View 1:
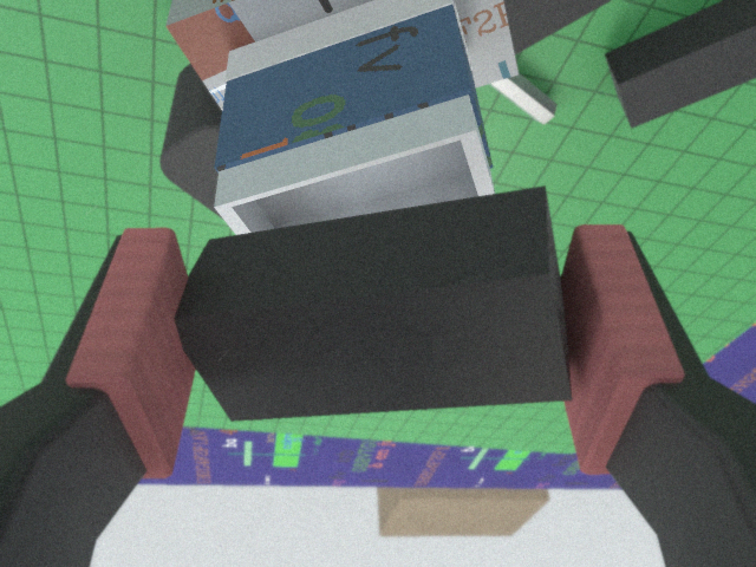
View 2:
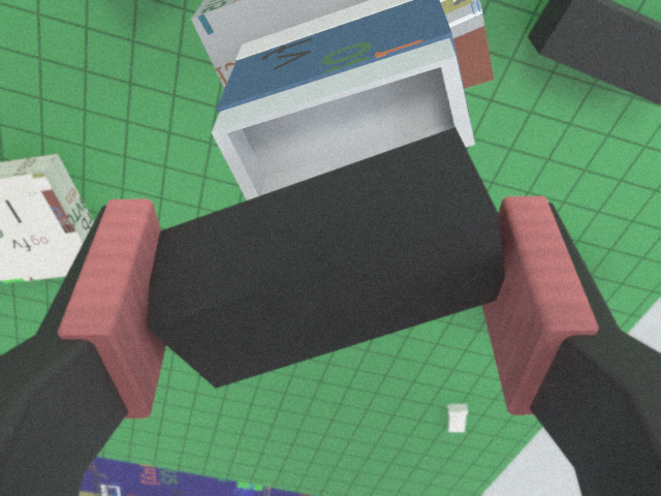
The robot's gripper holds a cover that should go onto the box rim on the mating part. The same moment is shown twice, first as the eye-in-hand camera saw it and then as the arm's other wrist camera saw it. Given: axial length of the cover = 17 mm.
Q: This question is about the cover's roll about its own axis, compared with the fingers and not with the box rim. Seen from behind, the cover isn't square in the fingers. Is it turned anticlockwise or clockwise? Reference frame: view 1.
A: anticlockwise

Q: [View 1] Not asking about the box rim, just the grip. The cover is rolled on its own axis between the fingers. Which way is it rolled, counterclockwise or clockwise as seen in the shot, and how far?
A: Counterclockwise, 16.8°

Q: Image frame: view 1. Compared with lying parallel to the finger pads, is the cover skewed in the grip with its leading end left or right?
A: right
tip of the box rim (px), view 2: [343, 138]

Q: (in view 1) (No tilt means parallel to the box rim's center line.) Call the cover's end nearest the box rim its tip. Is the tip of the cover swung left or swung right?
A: It's swung right.

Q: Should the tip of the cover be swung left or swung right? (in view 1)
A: It should be swung left.

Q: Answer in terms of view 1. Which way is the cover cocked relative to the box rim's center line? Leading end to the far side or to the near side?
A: far side

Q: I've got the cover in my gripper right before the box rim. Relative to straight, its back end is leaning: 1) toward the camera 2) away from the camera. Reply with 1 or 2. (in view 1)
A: 1
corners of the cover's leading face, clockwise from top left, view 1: [209, 237], [545, 184], [565, 305], [265, 337]
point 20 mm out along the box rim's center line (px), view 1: [361, 304]
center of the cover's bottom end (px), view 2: [318, 223]
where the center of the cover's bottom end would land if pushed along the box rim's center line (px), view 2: [323, 164]
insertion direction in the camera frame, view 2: [0.03, -0.63, 0.78]

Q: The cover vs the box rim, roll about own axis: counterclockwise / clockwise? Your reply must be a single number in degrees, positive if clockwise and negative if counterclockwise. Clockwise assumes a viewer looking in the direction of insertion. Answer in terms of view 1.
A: 1.4
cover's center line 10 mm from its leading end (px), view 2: [329, 273]
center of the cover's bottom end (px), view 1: [385, 271]
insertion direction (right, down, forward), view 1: [-0.05, -0.80, 0.60]
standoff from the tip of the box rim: 18.1 mm

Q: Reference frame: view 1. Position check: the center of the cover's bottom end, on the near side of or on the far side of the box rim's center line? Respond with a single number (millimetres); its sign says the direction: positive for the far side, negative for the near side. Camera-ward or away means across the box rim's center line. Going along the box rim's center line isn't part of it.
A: -5.2
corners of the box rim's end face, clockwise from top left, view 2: [211, 132], [456, 56], [475, 144], [250, 206]
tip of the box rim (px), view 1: [357, 205]
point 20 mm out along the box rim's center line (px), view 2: [340, 202]
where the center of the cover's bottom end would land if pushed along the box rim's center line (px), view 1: [378, 181]

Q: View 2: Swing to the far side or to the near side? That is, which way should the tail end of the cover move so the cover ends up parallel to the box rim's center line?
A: near side

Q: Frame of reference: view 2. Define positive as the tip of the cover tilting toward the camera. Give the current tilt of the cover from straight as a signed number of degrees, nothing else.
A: 10.9
